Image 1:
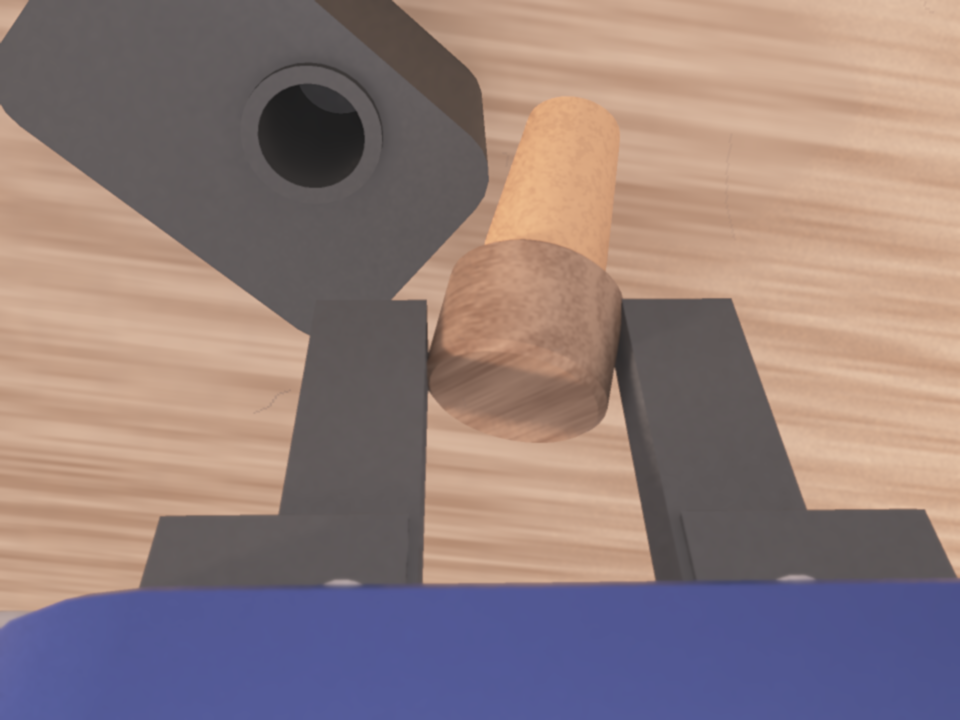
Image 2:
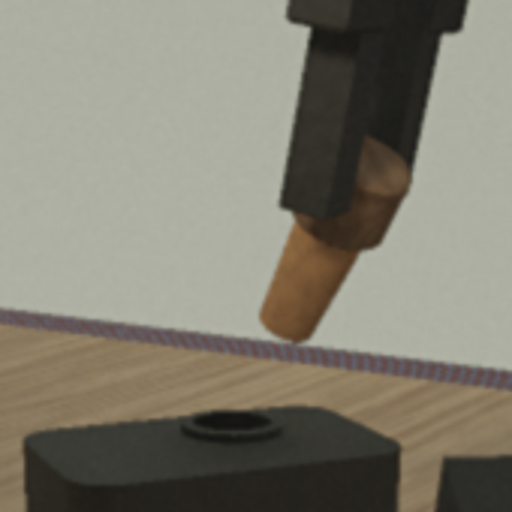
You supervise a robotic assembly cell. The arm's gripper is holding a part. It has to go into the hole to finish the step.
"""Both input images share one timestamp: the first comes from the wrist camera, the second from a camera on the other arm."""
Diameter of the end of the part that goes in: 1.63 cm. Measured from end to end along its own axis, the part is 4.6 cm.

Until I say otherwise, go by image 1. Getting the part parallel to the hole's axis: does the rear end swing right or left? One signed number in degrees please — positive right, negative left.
10.9

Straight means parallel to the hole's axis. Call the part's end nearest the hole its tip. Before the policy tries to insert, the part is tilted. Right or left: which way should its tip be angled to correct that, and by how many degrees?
Left, 10.9 degrees
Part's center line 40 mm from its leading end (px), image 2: (354, 180)
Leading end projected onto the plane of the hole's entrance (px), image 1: (564, 106)
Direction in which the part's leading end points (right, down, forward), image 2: [-0.31, 0.67, 0.67]
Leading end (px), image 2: (286, 323)

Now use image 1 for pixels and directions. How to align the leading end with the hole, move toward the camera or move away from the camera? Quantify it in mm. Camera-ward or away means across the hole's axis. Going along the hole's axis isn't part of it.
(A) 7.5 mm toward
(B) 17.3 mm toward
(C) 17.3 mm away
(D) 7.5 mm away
D

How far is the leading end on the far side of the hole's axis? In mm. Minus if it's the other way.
-7.5
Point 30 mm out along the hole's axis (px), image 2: (233, 280)
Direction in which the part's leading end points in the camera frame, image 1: [0.21, -0.83, 0.52]
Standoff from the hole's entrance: 14.1 mm

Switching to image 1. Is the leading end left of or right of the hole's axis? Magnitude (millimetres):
Right, 39.3 mm

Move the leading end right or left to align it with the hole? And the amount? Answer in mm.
Left, 39.3 mm
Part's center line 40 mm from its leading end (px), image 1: (521, 361)
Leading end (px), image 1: (573, 132)
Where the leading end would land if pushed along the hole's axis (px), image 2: (284, 382)
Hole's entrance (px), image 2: (232, 421)

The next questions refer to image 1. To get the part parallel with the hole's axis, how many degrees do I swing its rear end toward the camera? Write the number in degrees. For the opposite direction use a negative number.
30.0

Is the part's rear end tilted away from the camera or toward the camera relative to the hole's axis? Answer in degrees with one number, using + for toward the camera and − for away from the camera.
-30.0
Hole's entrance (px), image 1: (311, 137)
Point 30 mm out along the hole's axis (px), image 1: (284, 202)
